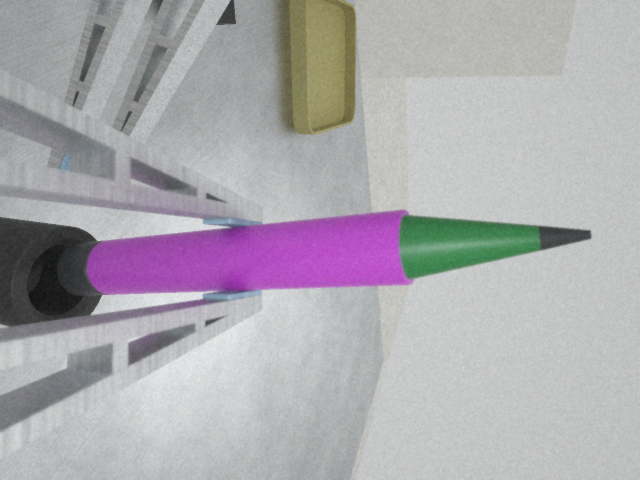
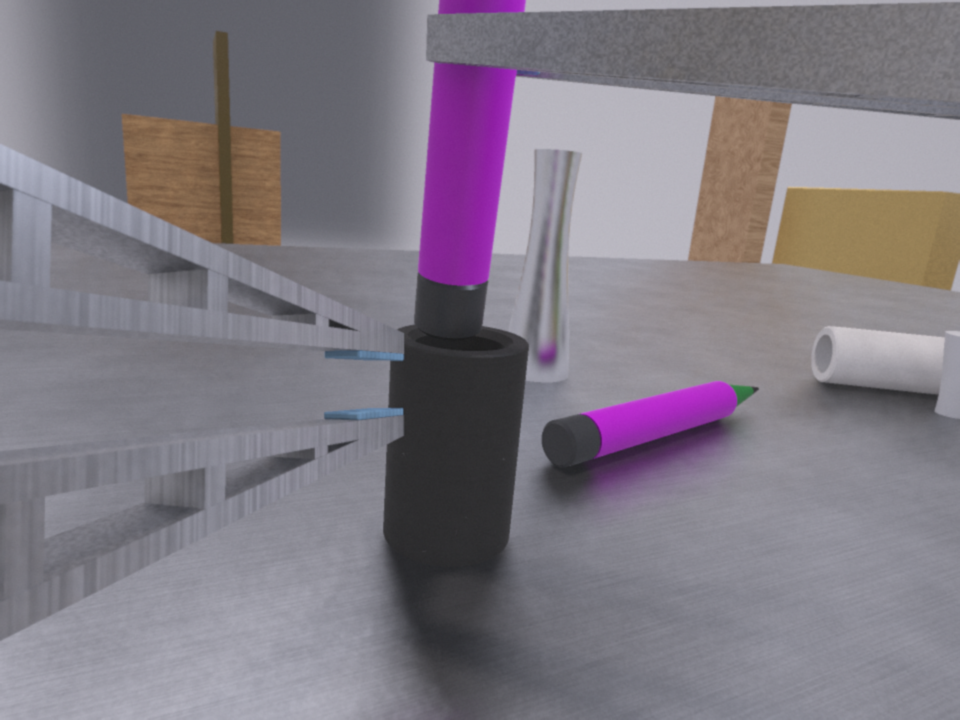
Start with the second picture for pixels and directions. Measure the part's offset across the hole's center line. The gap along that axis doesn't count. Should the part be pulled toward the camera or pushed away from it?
pushed
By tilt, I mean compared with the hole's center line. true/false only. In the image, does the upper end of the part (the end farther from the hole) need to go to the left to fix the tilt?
true
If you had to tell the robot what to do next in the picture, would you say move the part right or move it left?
I'd say move it right.
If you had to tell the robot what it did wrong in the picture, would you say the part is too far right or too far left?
I'd say it's too far left.
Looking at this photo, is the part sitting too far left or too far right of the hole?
It's sitting too far left.
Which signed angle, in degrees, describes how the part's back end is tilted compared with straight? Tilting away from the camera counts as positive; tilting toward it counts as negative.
-11°
